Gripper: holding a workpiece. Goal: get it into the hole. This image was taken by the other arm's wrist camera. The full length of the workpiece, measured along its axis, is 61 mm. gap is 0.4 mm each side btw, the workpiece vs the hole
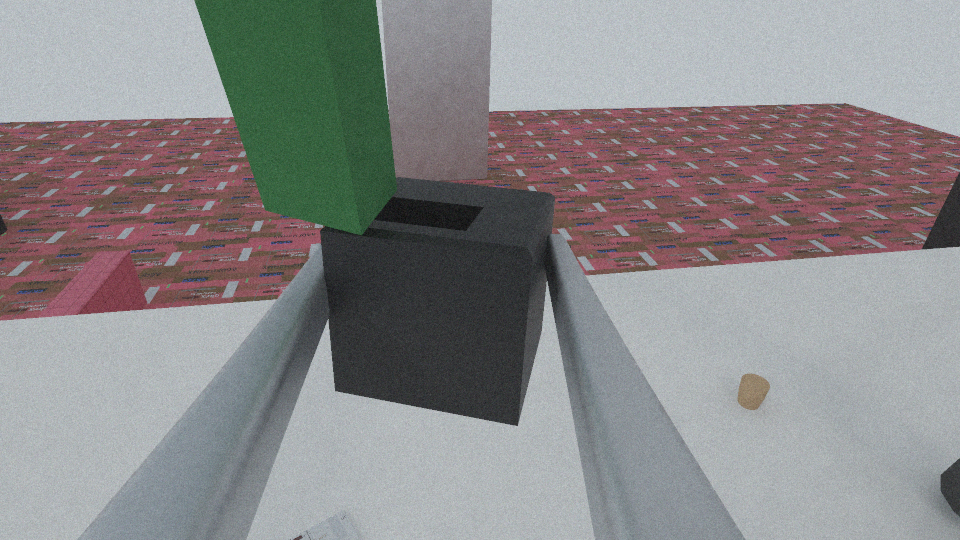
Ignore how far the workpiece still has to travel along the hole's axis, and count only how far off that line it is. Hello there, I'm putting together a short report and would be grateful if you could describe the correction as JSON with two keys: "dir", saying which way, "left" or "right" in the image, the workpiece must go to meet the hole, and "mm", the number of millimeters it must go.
{"dir": "right", "mm": 17}
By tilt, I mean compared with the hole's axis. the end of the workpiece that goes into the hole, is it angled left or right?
right
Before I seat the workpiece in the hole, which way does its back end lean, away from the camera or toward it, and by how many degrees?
Toward the camera, by 19 degrees.
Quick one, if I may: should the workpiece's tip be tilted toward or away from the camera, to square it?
Toward
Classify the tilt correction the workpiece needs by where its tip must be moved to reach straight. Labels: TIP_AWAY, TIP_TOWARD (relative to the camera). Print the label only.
TIP_TOWARD
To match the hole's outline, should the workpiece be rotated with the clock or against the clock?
against
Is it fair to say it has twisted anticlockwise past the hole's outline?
No
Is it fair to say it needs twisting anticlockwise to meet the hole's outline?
Yes
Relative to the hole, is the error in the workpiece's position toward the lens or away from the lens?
Toward the lens
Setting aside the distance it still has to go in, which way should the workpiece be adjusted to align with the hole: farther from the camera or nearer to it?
Farther
